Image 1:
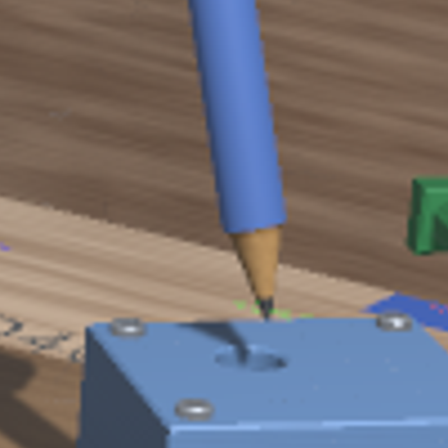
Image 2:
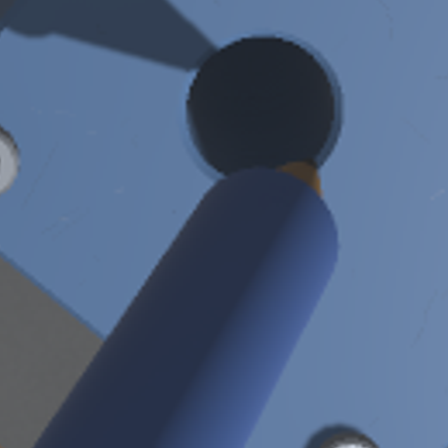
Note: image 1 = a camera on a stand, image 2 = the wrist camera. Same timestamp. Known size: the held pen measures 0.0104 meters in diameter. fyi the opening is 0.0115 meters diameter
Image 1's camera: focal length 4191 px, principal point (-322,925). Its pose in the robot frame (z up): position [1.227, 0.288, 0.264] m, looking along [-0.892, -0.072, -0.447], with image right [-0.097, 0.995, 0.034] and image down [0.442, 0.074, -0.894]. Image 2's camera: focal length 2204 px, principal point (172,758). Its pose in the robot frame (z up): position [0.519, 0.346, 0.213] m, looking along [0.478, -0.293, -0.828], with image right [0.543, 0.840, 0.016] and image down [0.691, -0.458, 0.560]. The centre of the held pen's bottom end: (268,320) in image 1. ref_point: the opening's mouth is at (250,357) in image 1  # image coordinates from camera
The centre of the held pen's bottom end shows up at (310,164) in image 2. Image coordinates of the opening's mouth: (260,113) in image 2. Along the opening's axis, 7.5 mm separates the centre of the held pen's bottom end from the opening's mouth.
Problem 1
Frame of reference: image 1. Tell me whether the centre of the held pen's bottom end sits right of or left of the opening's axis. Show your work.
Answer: Leading end at (268,320), opening at (250,357)
Gap along the axis ≈ 7.5 mm
Pushed straight in, it lands at (263,364)
Its miss has a component of 13.7 px right
Scale that way ≈ 6.22 px/mm
Offset = 13.7 / 6.22 = 2.2 mm
Final answer: Right
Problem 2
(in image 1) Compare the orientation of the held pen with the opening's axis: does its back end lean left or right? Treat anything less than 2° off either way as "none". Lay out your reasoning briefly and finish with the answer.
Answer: Leading end at (268,320)
30 mm back along its center line: (240,135)
If it were straight, that would be at (286,138)
The difference has a component of 45.6 px left
At about 6.36 px/mm, that's 45.6 / 6.36 = 7.2 mm
Its back end leans asin(7.2 / 30) = 14° that way, so its leading end points right
Final answer: Left
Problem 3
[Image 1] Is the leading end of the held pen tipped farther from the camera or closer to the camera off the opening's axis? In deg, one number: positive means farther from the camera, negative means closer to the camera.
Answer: -7
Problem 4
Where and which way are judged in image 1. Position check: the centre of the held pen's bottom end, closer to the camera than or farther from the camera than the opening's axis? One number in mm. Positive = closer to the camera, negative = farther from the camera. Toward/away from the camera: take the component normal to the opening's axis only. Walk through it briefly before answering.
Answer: Image 1: leading end at (268,320), opening at (250,357)
Image 2: leading end at (310,164), opening at (260,113)
Let g be the gap along the axis, d the offset away from image 1's camera, and s the offset to the right in image 1
s ≈ 2.2 mm
In image 1 it looks 6.2 mm out along the axis: 0.95 g + 0.32 d = 6.2
In image 2 it looks 4.2 mm out along the axis: 0.31 g - 0.9 d - 0.32 s = 4.2
Solving: g = 7.5 mm, d = -2.9 mm
Final answer: 2.9
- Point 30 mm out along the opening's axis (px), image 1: (268,178)
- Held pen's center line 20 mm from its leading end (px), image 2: (250,265)
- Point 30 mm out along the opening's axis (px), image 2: (283,258)
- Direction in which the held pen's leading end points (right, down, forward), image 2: [0.25, -0.55, 0.79]
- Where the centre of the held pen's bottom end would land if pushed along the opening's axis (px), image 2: (303,131)
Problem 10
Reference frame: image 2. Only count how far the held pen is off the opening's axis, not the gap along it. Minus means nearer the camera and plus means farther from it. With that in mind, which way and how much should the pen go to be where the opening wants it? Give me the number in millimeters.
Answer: -2.1 mm
